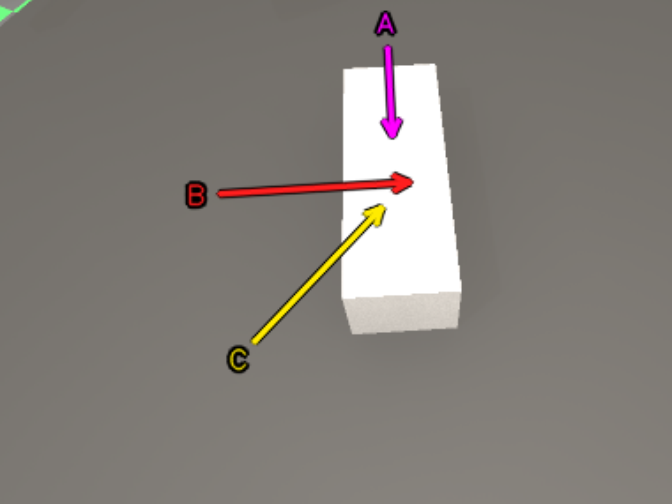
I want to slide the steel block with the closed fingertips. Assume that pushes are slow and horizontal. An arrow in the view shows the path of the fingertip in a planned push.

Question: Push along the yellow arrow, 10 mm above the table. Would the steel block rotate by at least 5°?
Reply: Yes
